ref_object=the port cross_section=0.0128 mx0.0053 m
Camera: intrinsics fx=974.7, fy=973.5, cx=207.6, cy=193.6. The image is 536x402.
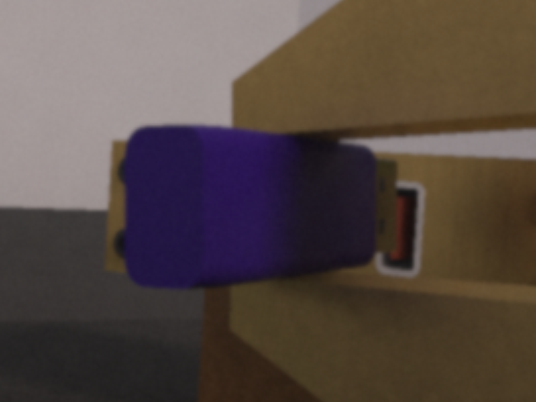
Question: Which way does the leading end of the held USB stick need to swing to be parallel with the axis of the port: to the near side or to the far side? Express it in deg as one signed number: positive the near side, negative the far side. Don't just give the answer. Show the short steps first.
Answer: Leading end at (381,205)
50 mm back along its center line: (172,206)
If it were straight, that would be at (168,205)
The difference has a component of 4.0 px to the near side
At about 9.37 px/mm, that's 4.0 / 9.37 = 0.4 mm
Its rear end leans asin(0.4 / 50) = 0° that way
So: 0

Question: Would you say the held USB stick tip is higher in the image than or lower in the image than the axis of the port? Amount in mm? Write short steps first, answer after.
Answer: Leading end at (381,205), port at (400,228)
Gap along the axis ≈ 22.4 mm
Pushed straight in, it lands at (437,205)
Its miss has a component of 22.0 px toward the top of the picture
Scale that way ≈ 6.52 px/mm
Offset = 22.0 / 6.52 = 3.4 mm
So: Higher, 3.4 mm

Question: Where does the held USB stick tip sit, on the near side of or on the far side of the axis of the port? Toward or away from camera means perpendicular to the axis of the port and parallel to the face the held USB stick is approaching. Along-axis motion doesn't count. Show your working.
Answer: Leading end at (381,205), port at (400,228)
Gap along the axis ≈ 22.4 mm
Pushed straight in, it lands at (437,205)
Its miss has a component of 38.0 px to the near side
Scale that way ≈ 6.28 px/mm
Offset = 38.0 / 6.28 = 6.1 mm
So: Near side

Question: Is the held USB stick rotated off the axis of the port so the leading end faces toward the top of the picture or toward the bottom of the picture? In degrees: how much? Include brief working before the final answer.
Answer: Leading end at (381,205)
50 mm back along its center line: (172,206)
If it were straight, that would be at (168,205)
The difference has a component of 0.9 px toward the bottom of the picture
At about 11.29 px/mm, that's 0.9 / 11.29 = 0.1 mm
Its rear end leans asin(0.1 / 50) = 0° that way
So: 0 deg
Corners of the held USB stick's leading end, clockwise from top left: (365,160), (397,159), (397,251), (365,250)
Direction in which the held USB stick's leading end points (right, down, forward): [0.52, 0.01, 0.85]
